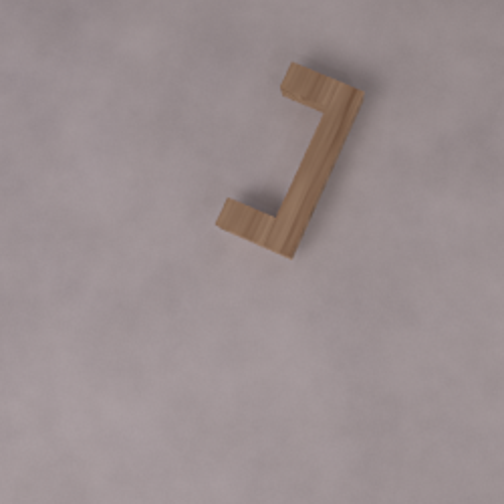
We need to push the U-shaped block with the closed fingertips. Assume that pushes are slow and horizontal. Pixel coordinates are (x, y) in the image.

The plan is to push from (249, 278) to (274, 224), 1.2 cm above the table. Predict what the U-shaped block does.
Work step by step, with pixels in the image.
In the image, it goes mostly up.
The center of mass is at (302, 164).
The push's line passes through the center of mass.
Pushing up, through the center of mass, slides it with almost no turn.
Answer: It slides along with almost no turn.
